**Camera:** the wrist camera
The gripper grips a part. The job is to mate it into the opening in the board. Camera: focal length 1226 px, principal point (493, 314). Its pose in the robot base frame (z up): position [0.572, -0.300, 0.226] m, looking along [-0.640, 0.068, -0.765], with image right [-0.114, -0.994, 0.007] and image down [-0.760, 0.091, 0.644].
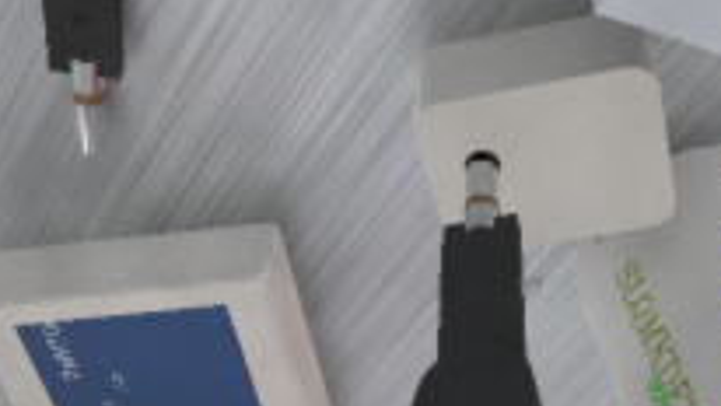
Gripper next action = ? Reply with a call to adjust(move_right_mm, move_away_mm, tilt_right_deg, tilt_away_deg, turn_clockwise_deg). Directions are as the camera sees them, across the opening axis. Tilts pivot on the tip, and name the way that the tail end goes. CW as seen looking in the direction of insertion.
adjust(0.1, 0.1, 0, 0, 0)
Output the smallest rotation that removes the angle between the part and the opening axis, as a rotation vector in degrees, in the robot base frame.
[0, 0, 0]
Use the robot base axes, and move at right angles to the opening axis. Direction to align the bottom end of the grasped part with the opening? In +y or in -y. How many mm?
-y, 0.1 mm
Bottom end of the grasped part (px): (482, 173)
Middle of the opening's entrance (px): (482, 165)
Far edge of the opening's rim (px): (482, 181)
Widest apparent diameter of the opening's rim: 36 px
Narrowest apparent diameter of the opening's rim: 31 px
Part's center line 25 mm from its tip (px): (482, 269)
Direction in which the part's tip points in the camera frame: [-0.01, -0.64, 0.77]
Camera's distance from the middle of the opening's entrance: 20.0 cm
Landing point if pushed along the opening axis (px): (482, 165)
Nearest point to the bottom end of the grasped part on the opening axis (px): (482, 173)
